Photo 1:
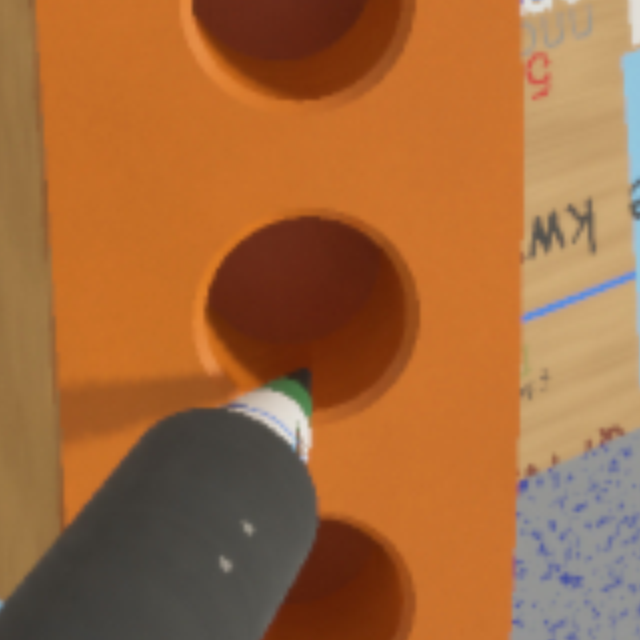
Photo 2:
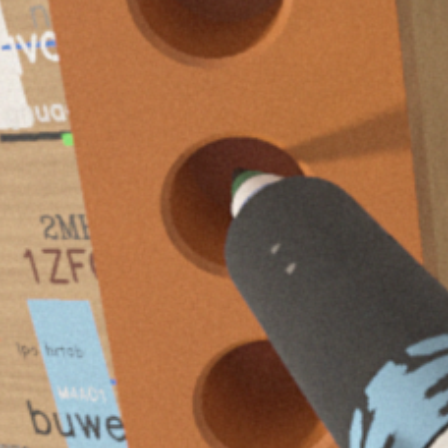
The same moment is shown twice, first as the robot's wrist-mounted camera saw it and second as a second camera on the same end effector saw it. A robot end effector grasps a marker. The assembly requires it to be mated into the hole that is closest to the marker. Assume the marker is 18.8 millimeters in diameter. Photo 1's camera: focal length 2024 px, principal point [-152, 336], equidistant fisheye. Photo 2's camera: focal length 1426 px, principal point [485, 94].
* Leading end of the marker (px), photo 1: [303, 376]
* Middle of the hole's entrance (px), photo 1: [307, 319]
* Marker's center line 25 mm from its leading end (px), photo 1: [243, 465]
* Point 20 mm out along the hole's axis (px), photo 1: [324, 382]
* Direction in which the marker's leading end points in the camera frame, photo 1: [0.43, -0.32, 0.85]
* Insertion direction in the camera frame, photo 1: [0.13, -0.31, 0.94]
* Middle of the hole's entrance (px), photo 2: [240, 206]
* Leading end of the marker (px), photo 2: [238, 173]
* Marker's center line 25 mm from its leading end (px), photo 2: [279, 224]
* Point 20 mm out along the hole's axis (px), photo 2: [228, 258]
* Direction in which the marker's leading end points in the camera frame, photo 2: [-0.38, -0.22, 0.90]
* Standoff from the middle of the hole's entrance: 0.14 cm
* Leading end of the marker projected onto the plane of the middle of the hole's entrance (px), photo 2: [239, 170]
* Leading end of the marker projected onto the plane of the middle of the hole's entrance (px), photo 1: [302, 371]
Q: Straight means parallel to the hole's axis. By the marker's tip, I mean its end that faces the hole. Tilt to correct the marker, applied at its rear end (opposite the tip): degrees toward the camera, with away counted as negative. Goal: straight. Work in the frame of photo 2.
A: -7°
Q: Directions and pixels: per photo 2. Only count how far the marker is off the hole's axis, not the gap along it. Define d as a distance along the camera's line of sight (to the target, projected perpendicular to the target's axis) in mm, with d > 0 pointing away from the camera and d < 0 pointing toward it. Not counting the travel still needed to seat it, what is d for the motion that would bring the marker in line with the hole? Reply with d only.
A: 5.7
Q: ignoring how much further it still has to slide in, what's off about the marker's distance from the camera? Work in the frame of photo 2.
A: it's too close
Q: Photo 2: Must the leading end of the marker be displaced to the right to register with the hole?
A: Yes
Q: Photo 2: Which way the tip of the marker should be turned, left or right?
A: It should be turned to the right.
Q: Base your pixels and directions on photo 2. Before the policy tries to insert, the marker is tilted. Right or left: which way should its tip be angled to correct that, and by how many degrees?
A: Right, 16 degrees
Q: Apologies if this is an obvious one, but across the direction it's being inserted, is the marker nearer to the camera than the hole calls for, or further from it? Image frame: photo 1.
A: further
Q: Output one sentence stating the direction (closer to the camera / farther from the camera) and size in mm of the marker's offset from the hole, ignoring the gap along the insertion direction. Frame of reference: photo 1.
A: The marker is 5.5 mm farther from the camera.
